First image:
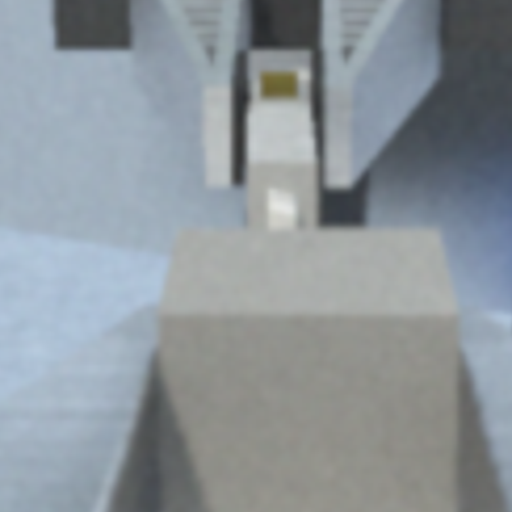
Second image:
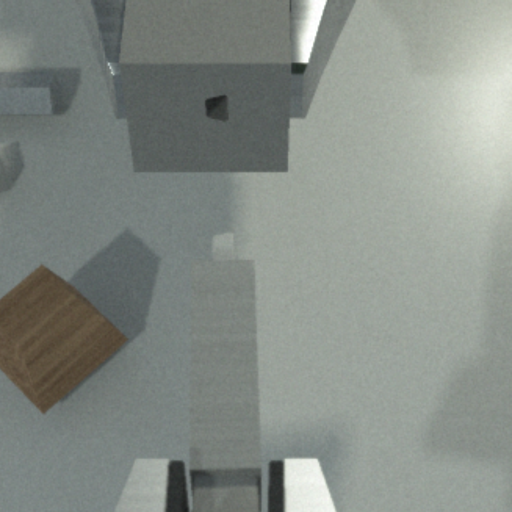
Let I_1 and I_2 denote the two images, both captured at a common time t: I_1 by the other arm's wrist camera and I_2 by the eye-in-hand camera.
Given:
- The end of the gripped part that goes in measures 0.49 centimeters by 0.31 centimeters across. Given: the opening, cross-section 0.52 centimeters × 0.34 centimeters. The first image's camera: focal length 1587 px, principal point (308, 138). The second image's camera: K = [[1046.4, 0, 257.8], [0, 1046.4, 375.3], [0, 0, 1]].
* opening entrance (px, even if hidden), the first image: (293, 312)
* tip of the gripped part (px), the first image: (282, 228)
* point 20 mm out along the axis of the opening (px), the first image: (295, 245)
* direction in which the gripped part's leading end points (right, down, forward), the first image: [0.03, 0.25, -0.97]
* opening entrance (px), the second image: (216, 108)
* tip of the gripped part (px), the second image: (223, 242)
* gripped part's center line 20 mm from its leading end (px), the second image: (224, 362)
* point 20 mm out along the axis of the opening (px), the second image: (213, 205)
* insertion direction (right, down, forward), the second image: [0.00, -0.83, 0.55]
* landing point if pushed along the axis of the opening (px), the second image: (226, 109)
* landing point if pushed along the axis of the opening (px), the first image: (278, 314)
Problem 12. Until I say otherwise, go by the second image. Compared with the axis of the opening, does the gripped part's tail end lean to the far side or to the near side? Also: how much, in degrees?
0 degrees
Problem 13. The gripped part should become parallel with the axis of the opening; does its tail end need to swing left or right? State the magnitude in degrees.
2 degrees left
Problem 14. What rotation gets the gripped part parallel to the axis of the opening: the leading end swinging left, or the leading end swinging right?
right
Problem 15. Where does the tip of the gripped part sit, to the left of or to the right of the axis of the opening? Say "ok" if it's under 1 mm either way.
right
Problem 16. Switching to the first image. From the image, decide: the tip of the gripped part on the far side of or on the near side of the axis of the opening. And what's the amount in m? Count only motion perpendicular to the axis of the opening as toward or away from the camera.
0.0003 m to the far side
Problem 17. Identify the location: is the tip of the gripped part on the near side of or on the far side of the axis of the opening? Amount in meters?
0.0003 m to the far side
